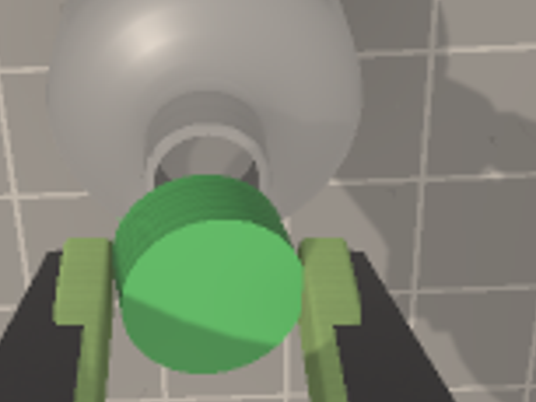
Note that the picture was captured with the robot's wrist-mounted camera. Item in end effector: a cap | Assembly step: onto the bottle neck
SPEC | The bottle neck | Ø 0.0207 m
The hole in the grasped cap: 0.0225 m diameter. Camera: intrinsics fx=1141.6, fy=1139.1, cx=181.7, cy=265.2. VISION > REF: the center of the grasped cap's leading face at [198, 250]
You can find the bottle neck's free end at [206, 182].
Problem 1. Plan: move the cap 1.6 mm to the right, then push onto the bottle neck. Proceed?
Not yet. Swing the cap's rear end 9 degrees to the left, pivoting on its leading end. Then make that move, and push it straight on.
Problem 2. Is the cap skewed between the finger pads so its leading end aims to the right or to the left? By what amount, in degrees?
Left, 9 degrees
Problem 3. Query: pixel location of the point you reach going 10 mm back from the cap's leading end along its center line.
[210, 288]
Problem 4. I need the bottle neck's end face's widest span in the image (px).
123 px
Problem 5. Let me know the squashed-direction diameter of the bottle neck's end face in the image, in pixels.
108 px
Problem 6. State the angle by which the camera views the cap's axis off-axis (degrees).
34 degrees
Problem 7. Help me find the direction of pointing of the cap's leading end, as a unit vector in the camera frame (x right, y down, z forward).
[-0.15, -0.54, 0.83]
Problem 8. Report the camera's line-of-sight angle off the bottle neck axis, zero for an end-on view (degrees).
29 degrees
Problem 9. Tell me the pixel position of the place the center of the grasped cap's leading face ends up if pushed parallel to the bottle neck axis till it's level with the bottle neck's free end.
[197, 183]
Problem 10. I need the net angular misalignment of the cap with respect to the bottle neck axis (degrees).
9 degrees
